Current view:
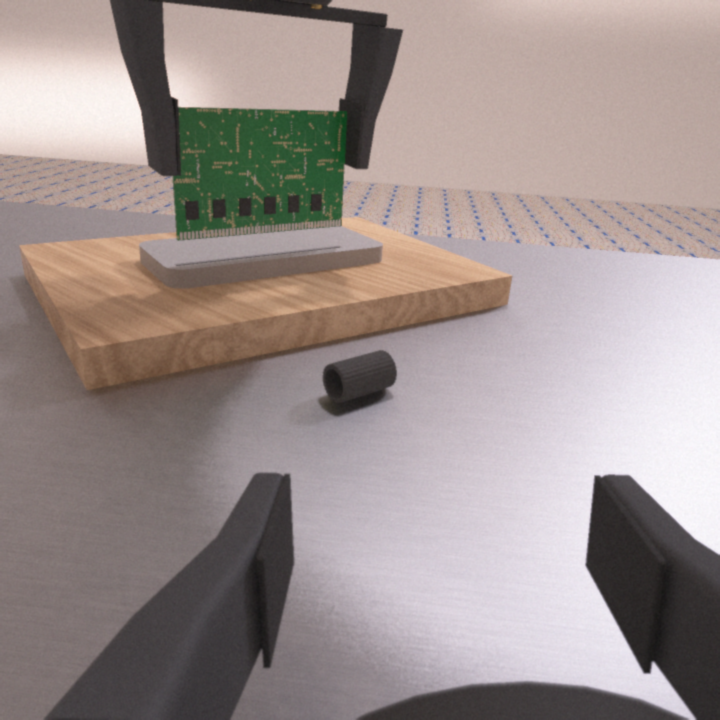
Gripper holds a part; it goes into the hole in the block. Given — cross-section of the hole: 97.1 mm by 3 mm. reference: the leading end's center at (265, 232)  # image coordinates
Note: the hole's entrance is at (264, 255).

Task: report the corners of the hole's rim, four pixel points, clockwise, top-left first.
(177, 263), (337, 246), (340, 247), (179, 265)

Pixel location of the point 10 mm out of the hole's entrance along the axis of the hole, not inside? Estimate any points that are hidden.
(264, 236)

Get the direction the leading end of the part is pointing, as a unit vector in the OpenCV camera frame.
[-0.06, 0.90, 0.42]

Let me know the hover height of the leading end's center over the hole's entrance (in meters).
0.0122 m

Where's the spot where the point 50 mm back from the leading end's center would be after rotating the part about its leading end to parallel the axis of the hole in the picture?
(264, 133)
